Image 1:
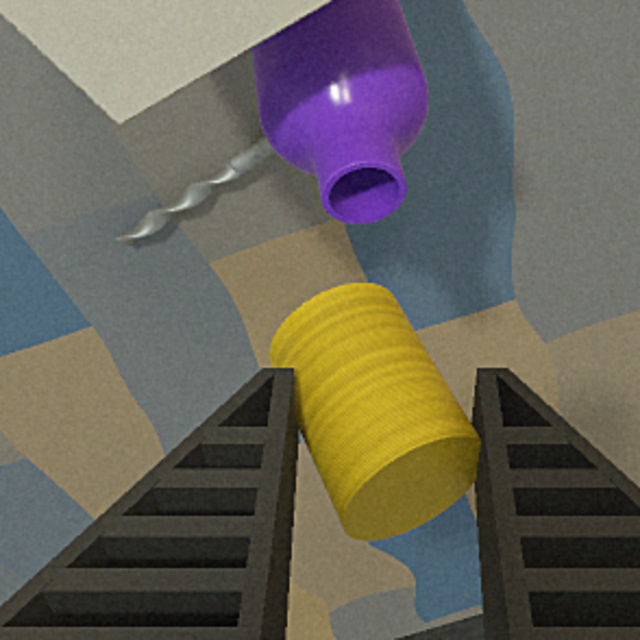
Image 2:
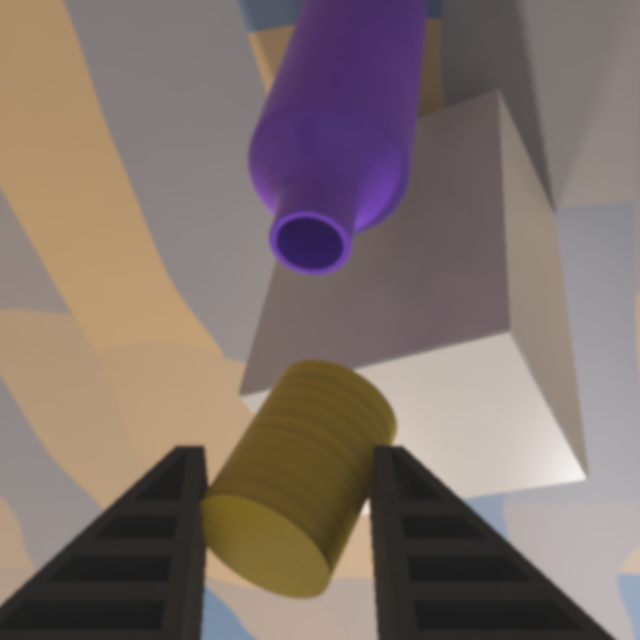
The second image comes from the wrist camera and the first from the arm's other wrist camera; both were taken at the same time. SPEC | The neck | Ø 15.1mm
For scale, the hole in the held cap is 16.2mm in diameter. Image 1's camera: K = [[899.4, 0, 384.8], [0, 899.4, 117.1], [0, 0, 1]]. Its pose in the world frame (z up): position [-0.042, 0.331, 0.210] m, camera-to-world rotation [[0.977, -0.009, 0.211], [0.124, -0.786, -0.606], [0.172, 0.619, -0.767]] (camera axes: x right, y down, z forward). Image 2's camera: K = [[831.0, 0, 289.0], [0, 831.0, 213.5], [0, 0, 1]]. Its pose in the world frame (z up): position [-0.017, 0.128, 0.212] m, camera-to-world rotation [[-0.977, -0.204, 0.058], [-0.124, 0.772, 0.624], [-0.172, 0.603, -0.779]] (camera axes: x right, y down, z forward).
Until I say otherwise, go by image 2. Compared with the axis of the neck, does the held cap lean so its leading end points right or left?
Right
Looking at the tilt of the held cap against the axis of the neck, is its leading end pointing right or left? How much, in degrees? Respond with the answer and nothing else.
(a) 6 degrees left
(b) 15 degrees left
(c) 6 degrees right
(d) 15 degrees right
d
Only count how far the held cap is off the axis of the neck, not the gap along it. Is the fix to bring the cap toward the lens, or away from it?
Toward the lens, 3.7 mm.
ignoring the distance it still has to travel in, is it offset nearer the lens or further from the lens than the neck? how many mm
further from the lens, 3.7 mm
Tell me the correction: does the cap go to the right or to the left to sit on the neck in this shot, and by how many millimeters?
To the left, 9.7 millimeters
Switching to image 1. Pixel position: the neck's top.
(364, 194)
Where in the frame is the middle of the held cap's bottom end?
(334, 331)
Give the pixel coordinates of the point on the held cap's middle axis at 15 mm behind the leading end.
(379, 418)
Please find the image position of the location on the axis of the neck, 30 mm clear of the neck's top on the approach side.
(395, 333)
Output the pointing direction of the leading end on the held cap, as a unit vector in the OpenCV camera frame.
[-0.43, -0.58, 0.69]
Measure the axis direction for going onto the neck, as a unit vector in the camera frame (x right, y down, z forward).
[-0.17, -0.62, 0.77]
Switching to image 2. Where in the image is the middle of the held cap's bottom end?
(336, 407)
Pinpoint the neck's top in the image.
(309, 244)
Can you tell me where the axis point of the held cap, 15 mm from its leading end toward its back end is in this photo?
(295, 484)
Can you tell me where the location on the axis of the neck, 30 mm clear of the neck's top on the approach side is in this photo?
(279, 368)
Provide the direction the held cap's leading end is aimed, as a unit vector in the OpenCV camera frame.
[0.43, -0.54, 0.72]
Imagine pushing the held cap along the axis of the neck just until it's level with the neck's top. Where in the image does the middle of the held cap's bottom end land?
(359, 270)
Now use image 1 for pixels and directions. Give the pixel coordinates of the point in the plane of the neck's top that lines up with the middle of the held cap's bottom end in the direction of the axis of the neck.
(310, 180)
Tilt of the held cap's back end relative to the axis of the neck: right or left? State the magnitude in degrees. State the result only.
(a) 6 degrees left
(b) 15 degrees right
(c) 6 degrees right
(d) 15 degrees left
b
